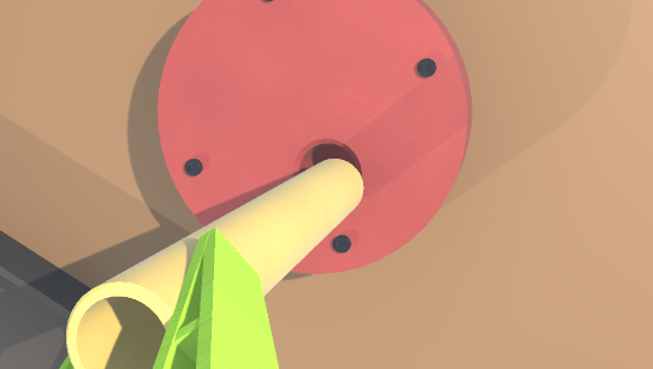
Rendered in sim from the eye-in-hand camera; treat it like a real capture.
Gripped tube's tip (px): [334, 187]
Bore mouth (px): [327, 173]
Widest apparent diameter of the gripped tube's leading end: 58 px
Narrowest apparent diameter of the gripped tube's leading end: 56 px
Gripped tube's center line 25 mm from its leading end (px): [314, 202]
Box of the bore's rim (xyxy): [297, 144, 356, 203]
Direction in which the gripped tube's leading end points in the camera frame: [0.21, -0.11, 0.97]
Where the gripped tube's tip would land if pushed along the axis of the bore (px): [337, 185]
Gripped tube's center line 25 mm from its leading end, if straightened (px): [313, 204]

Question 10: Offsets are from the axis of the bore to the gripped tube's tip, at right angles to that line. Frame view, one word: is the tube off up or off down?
down

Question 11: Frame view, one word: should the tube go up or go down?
up

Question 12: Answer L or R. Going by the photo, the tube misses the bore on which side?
R

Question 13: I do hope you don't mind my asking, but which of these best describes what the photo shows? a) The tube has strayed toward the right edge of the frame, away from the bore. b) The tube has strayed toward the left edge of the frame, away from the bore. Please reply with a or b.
a

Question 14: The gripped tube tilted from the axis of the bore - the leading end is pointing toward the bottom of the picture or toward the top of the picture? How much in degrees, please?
1.1° down

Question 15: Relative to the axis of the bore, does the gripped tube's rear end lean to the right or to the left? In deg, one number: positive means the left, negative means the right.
-0.3

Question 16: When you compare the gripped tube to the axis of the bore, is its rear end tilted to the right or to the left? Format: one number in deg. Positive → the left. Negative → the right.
-0.3
